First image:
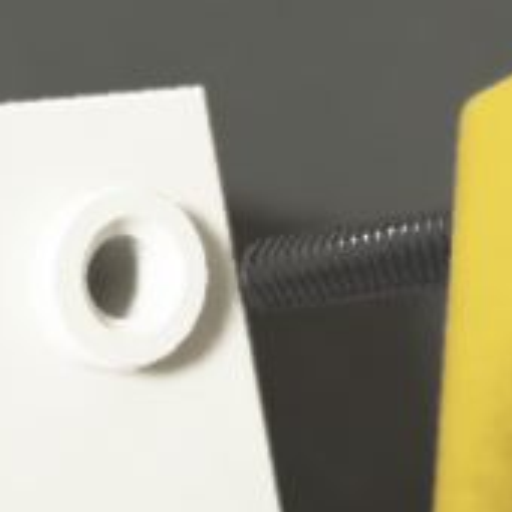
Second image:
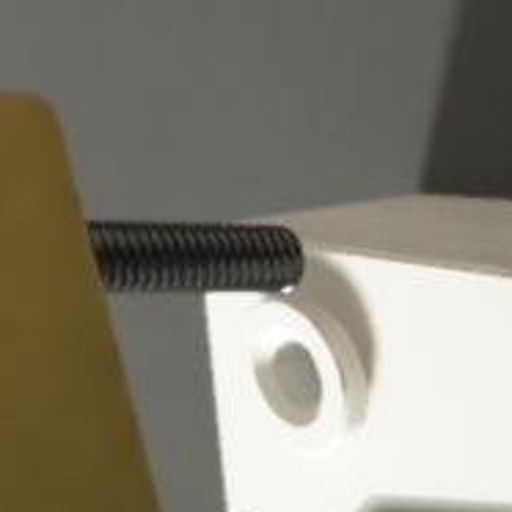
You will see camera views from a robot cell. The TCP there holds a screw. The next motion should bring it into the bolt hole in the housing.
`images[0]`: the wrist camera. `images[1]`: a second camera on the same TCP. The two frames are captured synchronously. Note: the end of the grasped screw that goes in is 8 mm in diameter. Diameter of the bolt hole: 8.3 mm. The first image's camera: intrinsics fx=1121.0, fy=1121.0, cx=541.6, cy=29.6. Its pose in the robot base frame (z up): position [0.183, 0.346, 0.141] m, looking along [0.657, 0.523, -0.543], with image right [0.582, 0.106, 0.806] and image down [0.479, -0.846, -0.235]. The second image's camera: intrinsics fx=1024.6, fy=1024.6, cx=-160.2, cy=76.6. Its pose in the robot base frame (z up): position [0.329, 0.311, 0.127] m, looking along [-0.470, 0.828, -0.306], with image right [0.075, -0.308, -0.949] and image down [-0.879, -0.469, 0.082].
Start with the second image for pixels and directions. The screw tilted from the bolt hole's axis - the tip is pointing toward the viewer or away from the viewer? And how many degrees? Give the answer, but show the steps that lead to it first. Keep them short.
Tip at (281, 258)
20 mm back along its center line: (134, 257)
If it were straight, that would be at (133, 283)
The difference has a component of 6.6 px toward the viewer
At about 4.99 px/mm, that's 6.6 / 4.99 = 1.3 mm
Its back end leans asin(1.3 / 20) = 4° that way, so its tip points away from the viewer
Final answer: 4° away

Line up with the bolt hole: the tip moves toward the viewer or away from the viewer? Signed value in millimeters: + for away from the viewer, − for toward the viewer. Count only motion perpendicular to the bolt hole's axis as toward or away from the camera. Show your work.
The second image: tip at (281, 258), bolt hole at (286, 376)
The first image: tip at (264, 275), bolt hole at (134, 274)
Let g be the gap along the axis, d the offset away from the second image's camera, and s the offset downward in the second image
s ≈ -13.1 mm
In the second image it looks -3.7 mm out along the axis: 0.79 g + 0.61 d + 0.04 s = -3.7
In the first image it looks 2.7 mm across the axis (down is positive): -0.94 d + 0.33 s = 2.7
Solving: g = 1.7 mm, d = -7.5 mm
Final answer: 7.5

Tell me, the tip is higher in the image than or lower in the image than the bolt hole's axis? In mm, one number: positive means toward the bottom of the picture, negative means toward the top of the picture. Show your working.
Tip at (281, 258), bolt hole at (286, 376)
Gap along the axis ≈ 1.7 mm
Pushed straight in, it lands at (293, 256)
Its miss has a component of 116.9 px toward the top of the picture
Scale that way ≈ 8.95 px/mm
Offset = 116.9 / 8.95 = 13.1 mm
Final answer: -13.1

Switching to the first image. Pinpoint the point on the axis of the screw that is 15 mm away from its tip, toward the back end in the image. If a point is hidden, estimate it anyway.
(377, 258)

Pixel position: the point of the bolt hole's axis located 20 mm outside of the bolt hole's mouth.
(270, 248)

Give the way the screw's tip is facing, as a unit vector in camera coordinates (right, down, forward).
[-0.88, 0.21, 0.42]

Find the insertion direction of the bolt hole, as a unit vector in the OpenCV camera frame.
[-0.81, 0.23, 0.54]

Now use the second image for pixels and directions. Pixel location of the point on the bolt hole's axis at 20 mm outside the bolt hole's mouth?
(142, 406)

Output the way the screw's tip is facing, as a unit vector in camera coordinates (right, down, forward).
[0.94, 0.07, 0.32]

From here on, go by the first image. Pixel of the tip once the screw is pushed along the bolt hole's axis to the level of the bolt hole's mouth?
(253, 277)
